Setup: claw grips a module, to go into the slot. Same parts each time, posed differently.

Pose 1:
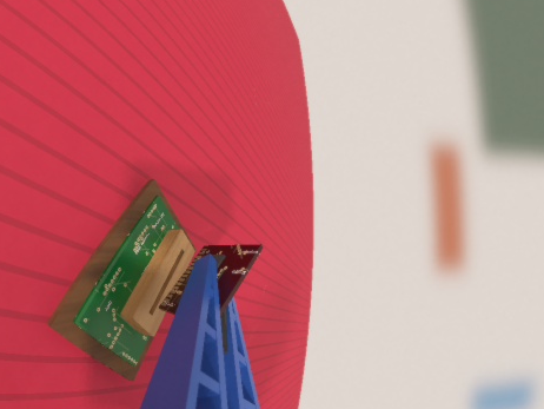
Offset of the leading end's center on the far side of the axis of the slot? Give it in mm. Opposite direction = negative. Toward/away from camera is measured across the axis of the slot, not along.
+0.9

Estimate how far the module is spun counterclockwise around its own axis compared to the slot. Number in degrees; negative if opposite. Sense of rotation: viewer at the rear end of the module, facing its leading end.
-1

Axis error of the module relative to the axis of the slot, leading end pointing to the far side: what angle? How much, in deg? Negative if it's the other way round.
+21

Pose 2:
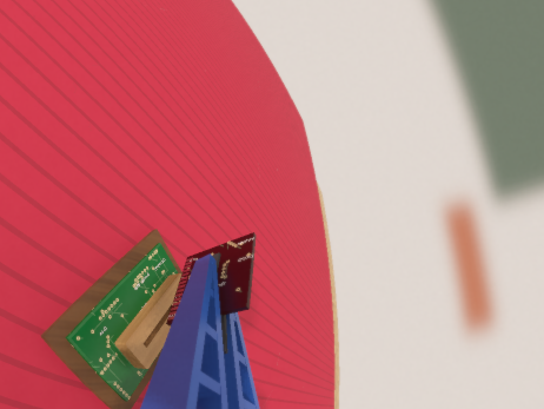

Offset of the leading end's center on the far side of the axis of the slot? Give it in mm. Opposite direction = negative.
-4.3

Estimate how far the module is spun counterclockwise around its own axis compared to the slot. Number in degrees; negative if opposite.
+15

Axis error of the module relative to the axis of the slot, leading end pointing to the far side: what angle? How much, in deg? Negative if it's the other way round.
-1

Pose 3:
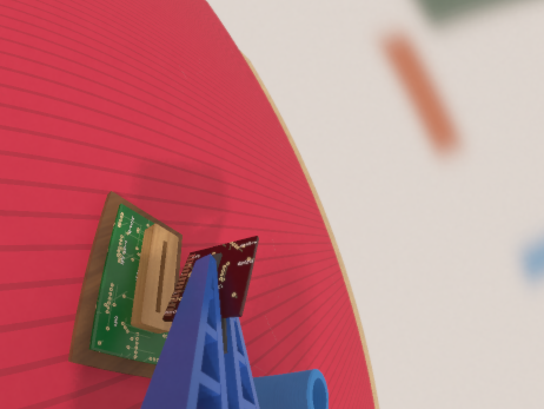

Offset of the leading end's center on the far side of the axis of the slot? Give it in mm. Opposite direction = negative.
-3.5

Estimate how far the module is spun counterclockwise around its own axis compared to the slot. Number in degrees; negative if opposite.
-17

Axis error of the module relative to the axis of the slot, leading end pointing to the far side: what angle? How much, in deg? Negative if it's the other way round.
-1

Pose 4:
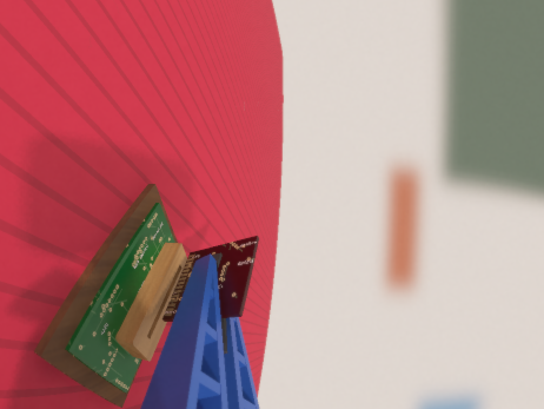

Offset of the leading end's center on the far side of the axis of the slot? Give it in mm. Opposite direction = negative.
+4.6

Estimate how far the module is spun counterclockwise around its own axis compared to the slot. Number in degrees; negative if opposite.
+1

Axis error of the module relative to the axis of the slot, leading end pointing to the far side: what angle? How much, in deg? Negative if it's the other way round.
+17
